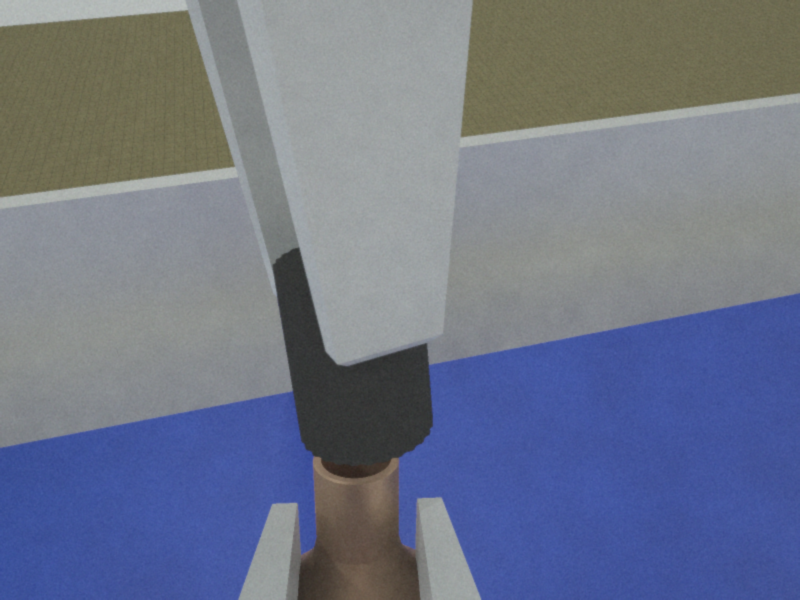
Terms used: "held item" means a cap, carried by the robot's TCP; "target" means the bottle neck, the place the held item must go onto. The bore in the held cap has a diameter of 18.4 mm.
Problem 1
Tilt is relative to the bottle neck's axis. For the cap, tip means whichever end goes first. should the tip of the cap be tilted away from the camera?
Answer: no

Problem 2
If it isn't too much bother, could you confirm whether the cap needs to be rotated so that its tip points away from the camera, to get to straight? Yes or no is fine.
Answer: No

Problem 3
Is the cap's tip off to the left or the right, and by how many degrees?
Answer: The right, 5°

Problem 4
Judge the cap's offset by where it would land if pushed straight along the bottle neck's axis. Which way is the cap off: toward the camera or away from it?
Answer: Toward the camera, 7 mm.

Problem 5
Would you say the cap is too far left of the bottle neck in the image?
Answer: No

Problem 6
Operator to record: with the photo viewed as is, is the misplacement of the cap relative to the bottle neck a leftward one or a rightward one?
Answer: Rightward

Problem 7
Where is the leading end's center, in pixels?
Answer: (367, 425)

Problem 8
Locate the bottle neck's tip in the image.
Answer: (356, 457)

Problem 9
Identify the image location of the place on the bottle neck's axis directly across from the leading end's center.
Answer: (355, 407)

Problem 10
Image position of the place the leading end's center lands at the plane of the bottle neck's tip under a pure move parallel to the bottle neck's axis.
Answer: (367, 477)

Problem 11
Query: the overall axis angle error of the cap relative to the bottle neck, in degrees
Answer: 6
